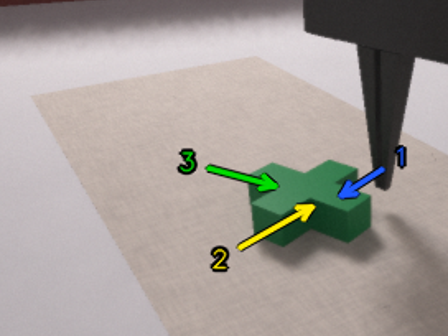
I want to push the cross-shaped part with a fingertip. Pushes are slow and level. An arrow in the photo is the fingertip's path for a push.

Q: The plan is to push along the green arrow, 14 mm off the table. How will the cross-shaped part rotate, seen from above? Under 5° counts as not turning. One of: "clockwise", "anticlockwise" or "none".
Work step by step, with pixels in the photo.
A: The push goes from [208, 168] to [274, 185].
In the photo, it goes mostly right.
The center of mass is at [307, 200]. Projected to the push's height, it's at [307, 193].
The push's line passes through the center of mass.
Pushing right, through the center of mass, slides it with almost no turn.
Answer: none
